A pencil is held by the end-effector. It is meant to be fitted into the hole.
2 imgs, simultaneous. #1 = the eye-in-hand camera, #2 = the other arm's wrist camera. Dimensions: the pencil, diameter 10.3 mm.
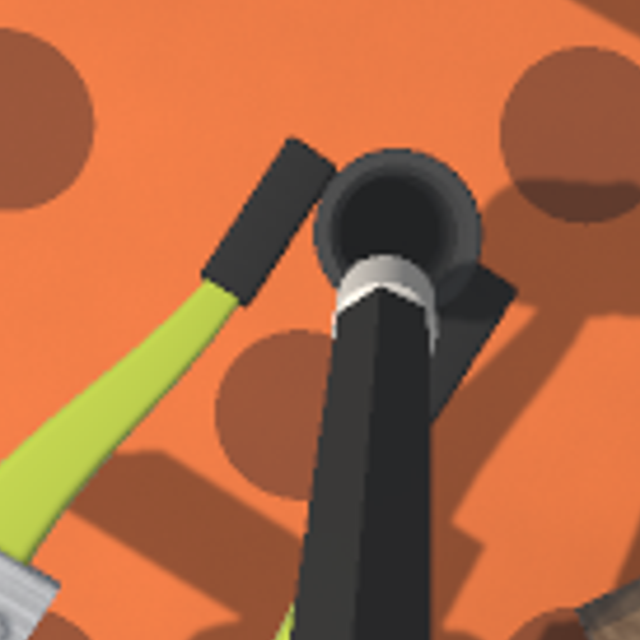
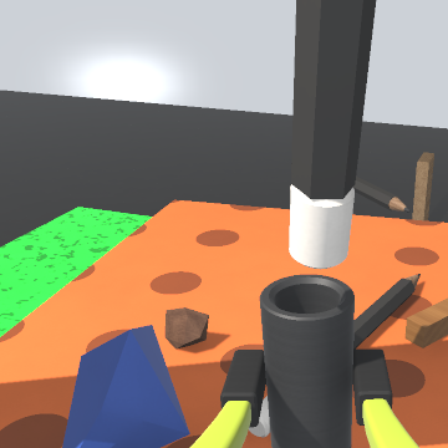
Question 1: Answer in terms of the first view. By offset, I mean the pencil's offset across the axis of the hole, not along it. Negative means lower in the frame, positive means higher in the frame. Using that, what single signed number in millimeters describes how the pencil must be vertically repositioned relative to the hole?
+6.8 mm

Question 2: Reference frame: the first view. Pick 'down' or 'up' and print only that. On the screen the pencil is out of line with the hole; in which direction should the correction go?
up

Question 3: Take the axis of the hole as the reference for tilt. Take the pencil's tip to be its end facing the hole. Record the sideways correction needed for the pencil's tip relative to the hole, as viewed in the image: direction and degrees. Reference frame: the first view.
Left, 3°

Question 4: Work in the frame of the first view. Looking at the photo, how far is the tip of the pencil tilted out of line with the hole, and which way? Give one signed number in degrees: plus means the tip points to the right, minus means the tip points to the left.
3°

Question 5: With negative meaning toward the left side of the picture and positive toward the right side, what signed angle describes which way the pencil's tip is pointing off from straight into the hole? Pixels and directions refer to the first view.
+3°

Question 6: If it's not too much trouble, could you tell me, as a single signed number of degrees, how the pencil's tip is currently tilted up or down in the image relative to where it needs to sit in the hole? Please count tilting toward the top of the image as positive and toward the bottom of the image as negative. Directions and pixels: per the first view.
+12°

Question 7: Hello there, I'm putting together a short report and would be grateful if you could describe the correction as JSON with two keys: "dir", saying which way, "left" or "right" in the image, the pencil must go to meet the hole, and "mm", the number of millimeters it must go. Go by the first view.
{"dir": "right", "mm": 1.8}
